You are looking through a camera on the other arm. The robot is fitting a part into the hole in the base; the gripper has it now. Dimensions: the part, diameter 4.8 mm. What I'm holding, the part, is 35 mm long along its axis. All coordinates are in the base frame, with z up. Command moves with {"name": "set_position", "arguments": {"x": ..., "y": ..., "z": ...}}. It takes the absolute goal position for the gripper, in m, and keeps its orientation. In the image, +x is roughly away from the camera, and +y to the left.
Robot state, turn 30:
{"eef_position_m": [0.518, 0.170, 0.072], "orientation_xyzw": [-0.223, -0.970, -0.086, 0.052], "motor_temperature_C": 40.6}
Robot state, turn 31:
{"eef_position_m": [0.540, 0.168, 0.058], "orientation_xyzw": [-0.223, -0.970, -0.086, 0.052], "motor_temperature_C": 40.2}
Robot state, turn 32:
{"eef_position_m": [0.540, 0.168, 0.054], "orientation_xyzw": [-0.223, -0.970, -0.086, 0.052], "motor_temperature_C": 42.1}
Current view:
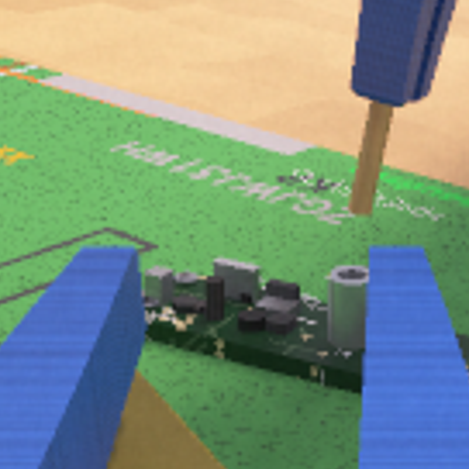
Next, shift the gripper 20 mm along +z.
{"name": "set_position", "arguments": {"x": 0.540, "y": 0.168, "z": 0.074}}
